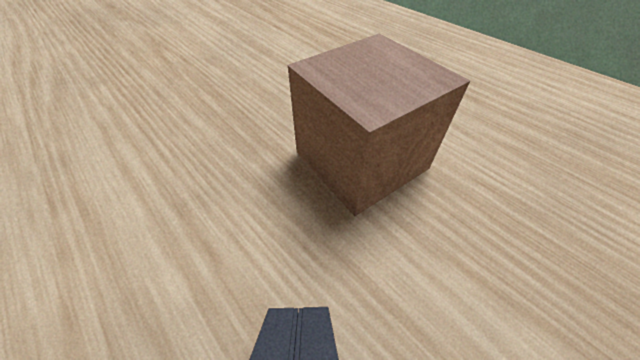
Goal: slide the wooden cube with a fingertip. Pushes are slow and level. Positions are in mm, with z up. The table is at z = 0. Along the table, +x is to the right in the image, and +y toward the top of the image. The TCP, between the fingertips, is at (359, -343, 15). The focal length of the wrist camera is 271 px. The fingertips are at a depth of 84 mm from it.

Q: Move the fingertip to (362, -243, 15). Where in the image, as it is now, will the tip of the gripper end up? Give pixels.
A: (312, 117)

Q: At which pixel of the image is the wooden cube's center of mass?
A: (367, 123)

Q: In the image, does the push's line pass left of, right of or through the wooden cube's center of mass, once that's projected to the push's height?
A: Left of it

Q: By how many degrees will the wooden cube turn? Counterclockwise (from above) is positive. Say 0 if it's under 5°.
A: -23
